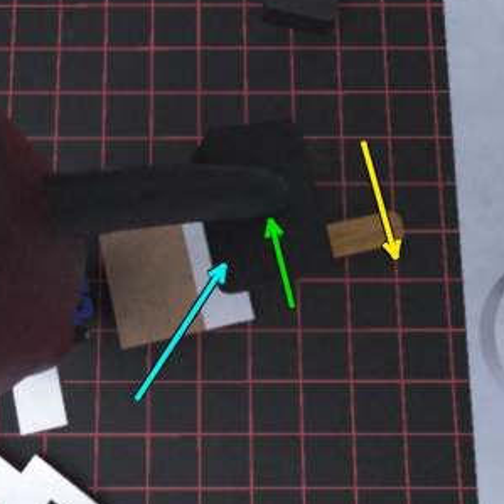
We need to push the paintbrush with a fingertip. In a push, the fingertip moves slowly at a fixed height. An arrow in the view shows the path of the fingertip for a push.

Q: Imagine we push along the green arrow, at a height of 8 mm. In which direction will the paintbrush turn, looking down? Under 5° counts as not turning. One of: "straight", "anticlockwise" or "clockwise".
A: anticlockwise
